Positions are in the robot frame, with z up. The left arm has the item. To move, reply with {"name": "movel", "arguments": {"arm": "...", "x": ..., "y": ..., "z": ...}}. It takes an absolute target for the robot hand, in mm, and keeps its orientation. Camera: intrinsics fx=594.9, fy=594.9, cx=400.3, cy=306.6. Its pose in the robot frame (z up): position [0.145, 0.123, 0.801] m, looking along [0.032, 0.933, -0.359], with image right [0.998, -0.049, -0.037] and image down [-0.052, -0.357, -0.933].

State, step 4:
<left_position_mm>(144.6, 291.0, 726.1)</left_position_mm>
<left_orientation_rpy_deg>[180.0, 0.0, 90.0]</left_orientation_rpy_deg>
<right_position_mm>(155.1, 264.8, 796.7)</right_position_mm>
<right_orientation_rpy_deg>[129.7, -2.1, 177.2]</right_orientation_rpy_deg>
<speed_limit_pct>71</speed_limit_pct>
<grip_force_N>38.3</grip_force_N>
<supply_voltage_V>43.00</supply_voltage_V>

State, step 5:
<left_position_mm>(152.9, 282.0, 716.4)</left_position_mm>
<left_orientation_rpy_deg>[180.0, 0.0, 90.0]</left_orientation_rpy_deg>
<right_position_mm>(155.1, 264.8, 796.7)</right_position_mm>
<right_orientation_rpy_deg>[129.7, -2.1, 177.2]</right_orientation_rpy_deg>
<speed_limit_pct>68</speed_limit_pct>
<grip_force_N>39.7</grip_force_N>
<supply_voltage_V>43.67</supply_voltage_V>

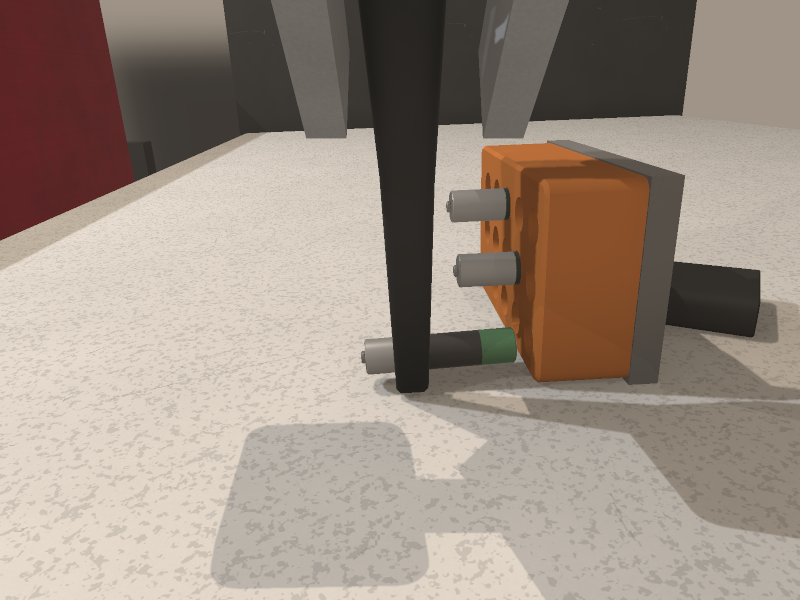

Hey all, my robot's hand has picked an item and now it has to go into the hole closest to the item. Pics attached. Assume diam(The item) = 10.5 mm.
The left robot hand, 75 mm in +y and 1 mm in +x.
{"name": "movel", "arguments": {"arm": "left", "x": 153.9, "y": 357.0, "z": 716.4}}
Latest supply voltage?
43.67 V
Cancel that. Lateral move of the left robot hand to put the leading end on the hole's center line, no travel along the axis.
{"name": "movel", "arguments": {"arm": "left", "x": 152.9, "y": 284.2, "z": 717.0}}
